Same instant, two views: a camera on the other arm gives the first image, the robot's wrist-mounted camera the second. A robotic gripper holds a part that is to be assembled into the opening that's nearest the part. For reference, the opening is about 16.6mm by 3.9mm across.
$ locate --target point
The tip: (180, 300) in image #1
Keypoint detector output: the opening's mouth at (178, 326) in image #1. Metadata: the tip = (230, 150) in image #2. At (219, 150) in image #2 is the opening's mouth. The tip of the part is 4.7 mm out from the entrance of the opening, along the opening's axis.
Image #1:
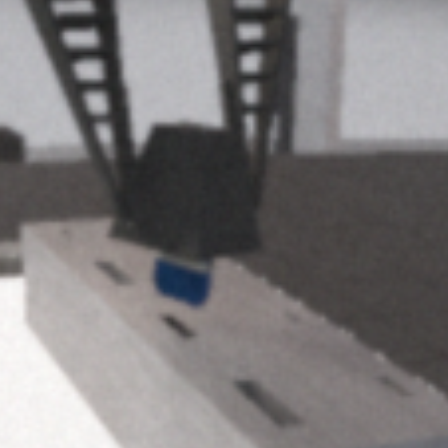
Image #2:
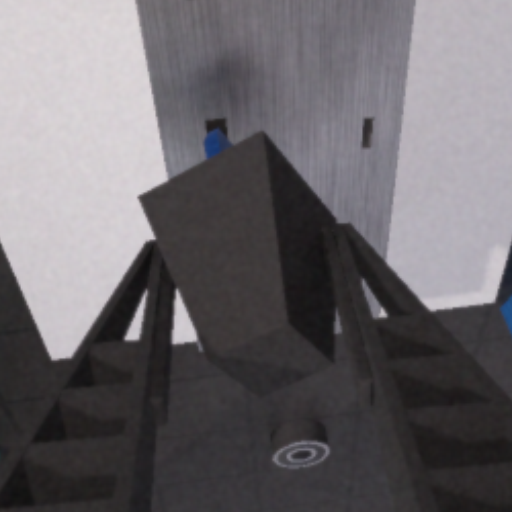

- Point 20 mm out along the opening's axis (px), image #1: (180, 241)
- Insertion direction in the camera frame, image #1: [-0.01, 0.93, 0.36]
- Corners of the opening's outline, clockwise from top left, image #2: (205, 120), (225, 117), (231, 178), (212, 181)
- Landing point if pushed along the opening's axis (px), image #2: (228, 132)
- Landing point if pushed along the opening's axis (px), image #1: (179, 319)

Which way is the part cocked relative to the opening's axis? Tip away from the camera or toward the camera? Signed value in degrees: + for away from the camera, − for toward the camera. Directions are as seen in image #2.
0

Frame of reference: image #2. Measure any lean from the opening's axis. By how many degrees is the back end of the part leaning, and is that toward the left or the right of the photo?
3°, toward the right.

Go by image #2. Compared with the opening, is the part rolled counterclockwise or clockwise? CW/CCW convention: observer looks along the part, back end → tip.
Counterclockwise

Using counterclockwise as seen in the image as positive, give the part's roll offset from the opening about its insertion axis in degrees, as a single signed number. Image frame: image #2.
27

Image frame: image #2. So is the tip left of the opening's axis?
No

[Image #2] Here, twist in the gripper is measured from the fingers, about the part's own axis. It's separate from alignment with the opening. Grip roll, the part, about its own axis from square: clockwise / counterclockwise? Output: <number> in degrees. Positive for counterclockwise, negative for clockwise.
27

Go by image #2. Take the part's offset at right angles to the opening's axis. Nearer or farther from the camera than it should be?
nearer

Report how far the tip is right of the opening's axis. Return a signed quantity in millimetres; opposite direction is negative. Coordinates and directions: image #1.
0.2

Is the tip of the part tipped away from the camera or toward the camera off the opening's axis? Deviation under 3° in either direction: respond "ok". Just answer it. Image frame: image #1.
ok

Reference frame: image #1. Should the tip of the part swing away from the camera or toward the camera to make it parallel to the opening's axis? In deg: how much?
1° away

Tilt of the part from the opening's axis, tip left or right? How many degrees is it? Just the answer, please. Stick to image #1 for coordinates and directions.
3° left

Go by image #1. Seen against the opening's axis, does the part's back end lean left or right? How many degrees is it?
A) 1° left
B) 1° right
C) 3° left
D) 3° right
D
